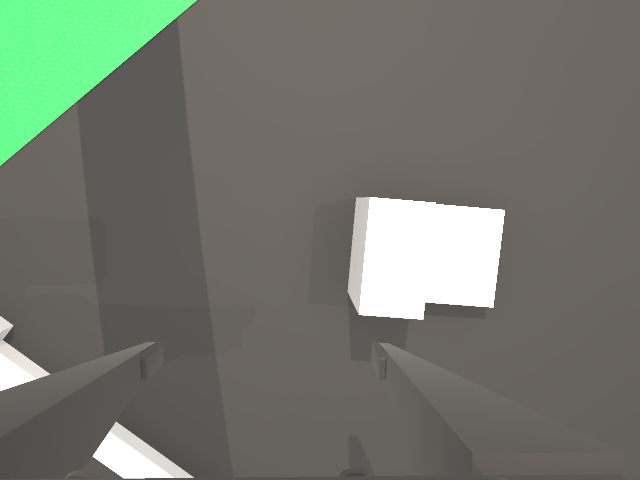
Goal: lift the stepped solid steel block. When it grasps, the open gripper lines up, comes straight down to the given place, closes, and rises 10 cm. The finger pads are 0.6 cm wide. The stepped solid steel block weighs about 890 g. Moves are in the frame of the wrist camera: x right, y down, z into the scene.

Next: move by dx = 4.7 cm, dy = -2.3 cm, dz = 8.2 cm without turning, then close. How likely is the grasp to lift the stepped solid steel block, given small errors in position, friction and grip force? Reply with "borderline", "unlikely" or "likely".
likely
